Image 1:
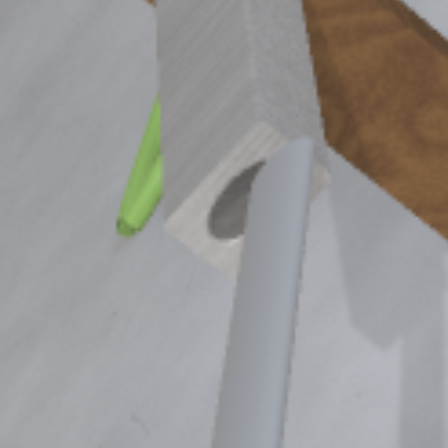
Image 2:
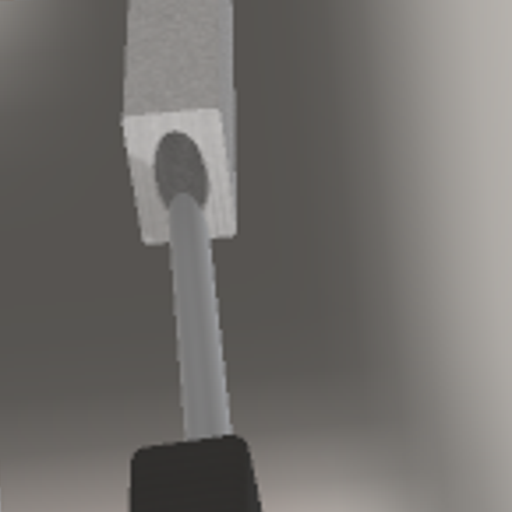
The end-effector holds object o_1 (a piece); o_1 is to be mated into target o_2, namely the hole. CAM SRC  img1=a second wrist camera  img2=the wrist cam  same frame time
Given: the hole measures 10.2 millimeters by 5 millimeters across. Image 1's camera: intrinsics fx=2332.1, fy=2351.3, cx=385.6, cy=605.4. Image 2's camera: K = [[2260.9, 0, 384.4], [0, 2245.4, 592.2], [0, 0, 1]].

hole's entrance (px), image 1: (247, 202)
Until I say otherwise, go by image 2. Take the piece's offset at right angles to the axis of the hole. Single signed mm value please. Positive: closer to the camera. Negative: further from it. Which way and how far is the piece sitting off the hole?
-5
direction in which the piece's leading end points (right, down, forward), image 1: [0.03, -0.63, 0.78]
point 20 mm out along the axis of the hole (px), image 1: (258, 301)
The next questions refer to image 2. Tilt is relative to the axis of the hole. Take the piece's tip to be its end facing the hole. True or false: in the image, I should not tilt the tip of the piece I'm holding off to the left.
True
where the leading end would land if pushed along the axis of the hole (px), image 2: (189, 222)
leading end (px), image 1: (282, 172)
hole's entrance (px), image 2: (180, 177)
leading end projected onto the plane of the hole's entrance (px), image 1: (281, 162)
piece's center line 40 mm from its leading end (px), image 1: (251, 408)
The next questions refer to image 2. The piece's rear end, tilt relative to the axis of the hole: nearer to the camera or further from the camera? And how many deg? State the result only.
nearer, 7 degrees
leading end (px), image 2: (189, 233)
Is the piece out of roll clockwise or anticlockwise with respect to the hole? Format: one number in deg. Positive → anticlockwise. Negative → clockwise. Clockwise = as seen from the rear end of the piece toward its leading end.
+3
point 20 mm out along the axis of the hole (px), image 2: (179, 289)
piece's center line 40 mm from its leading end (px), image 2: (208, 432)
